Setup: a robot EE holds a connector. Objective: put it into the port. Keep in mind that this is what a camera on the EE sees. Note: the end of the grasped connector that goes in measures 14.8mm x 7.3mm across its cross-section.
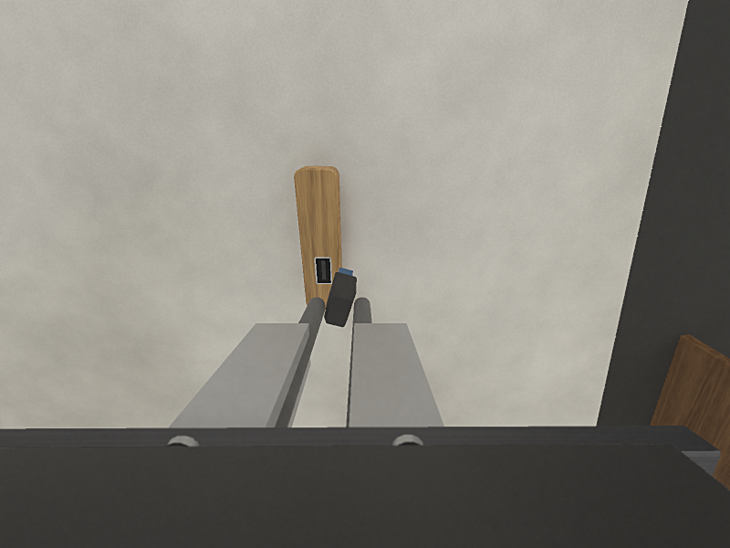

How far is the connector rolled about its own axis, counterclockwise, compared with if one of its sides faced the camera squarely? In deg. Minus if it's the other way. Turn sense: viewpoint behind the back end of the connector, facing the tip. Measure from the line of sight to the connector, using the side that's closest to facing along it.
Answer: -8.5

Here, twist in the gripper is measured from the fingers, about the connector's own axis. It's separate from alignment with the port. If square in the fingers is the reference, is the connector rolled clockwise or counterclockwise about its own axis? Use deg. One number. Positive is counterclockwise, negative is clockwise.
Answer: -16.3

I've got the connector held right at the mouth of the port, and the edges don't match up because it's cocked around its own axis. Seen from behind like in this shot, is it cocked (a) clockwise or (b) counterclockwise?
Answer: a

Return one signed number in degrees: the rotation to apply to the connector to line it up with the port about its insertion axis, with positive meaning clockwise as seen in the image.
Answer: -16.3
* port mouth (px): (323, 270)
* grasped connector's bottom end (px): (342, 280)
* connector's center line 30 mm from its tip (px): (338, 311)
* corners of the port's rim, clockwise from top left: (315, 258), (329, 258), (331, 283), (317, 283)
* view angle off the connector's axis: 27.6°
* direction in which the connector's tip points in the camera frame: [-0.01, -0.44, 0.90]
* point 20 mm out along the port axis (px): (318, 287)
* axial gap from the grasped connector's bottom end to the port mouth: 10 mm
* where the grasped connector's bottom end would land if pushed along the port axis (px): (343, 272)
